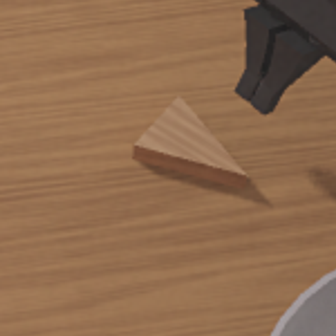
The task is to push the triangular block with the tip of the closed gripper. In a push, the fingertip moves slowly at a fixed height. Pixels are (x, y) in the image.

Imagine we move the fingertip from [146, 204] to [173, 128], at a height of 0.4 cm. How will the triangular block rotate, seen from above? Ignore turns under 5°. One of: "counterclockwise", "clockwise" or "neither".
clockwise

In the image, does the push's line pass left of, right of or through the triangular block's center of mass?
Left of it

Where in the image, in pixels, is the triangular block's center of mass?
[185, 145]

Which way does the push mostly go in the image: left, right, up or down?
up
